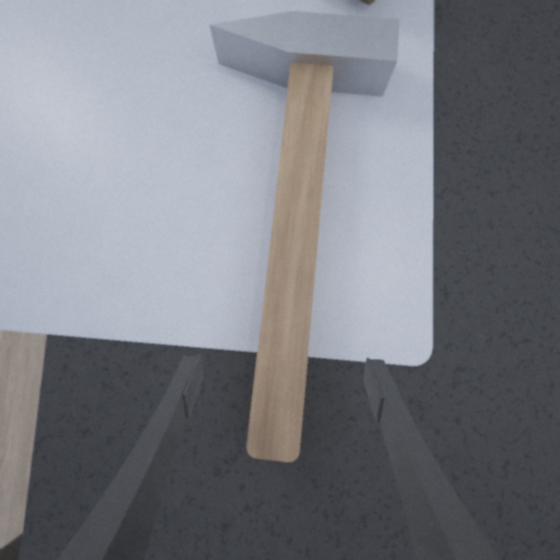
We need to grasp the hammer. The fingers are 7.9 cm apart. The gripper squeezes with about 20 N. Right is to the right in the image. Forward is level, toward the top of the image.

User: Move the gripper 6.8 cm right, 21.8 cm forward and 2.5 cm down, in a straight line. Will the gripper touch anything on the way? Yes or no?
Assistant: Yes
